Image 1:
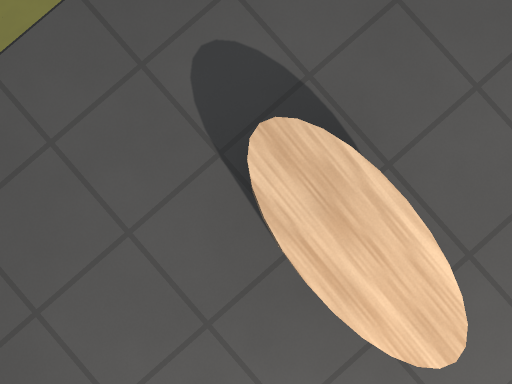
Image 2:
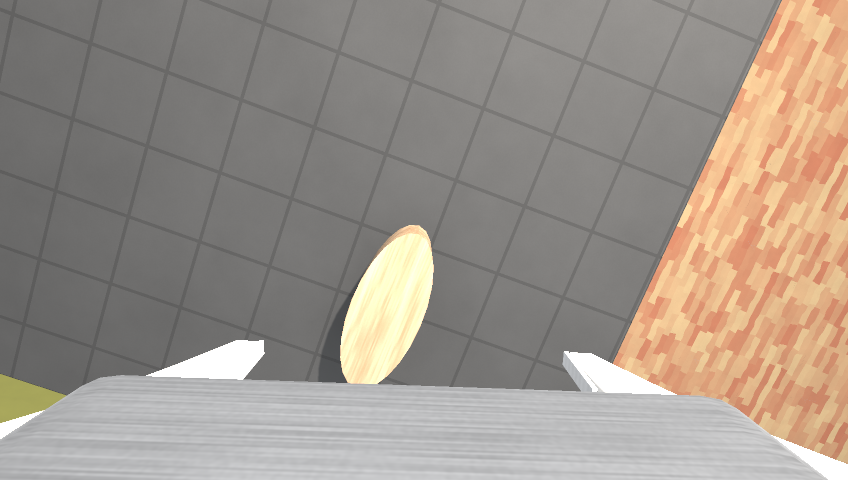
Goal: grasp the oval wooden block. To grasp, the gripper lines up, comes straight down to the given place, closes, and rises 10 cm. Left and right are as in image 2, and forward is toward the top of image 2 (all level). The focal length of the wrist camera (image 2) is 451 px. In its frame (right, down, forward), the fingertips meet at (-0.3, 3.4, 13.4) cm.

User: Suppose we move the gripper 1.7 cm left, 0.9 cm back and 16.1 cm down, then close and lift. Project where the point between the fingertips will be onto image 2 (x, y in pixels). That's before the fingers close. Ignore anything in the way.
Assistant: (392, 263)

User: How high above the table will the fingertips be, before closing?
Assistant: 1.8 cm

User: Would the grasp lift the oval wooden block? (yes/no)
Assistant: yes
